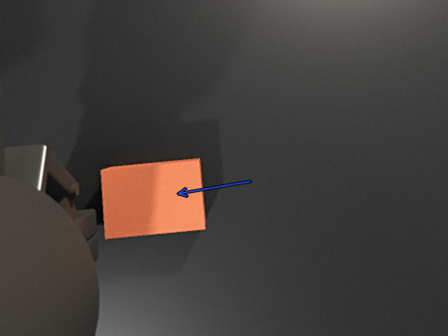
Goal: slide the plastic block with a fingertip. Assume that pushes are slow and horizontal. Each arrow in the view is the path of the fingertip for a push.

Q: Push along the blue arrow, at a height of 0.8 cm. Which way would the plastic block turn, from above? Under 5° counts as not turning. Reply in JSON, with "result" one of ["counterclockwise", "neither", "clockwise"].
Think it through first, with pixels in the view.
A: The push goes from [250, 181] to [178, 193].
In the view, it goes mostly left.
The center of mass is at [155, 196].
The push's line passes through the center of mass.
Pushing left, through the center of mass, slides it with almost no turn.
Answer: {"result": "neither"}
